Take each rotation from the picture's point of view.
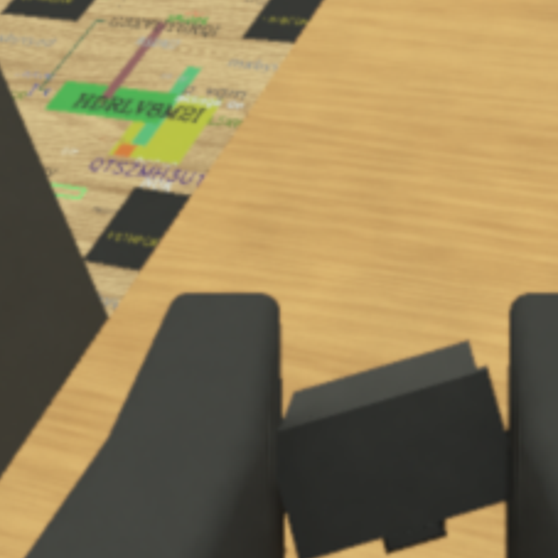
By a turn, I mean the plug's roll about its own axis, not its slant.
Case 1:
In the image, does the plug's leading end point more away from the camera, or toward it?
Away
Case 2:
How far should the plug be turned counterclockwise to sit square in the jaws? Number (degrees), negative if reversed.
-16.0
